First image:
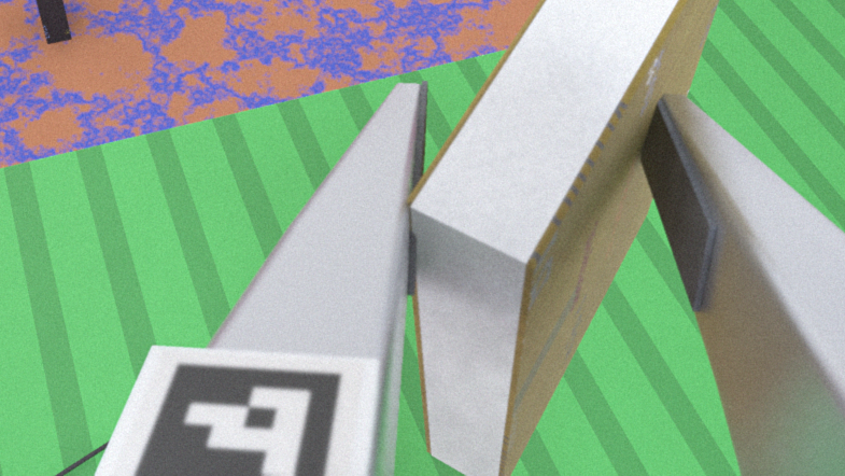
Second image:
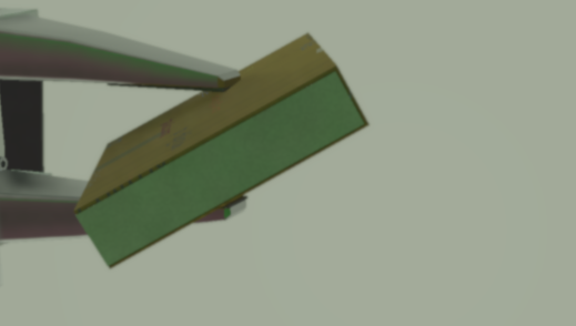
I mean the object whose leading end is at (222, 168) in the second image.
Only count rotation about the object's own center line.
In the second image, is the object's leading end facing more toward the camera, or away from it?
toward

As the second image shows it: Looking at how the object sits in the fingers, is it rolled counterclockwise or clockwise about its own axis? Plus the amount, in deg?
27° counterclockwise

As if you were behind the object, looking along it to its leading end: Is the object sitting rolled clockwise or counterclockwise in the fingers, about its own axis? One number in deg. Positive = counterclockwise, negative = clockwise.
-27

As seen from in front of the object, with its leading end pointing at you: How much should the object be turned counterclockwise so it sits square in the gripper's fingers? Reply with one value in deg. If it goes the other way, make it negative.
-27
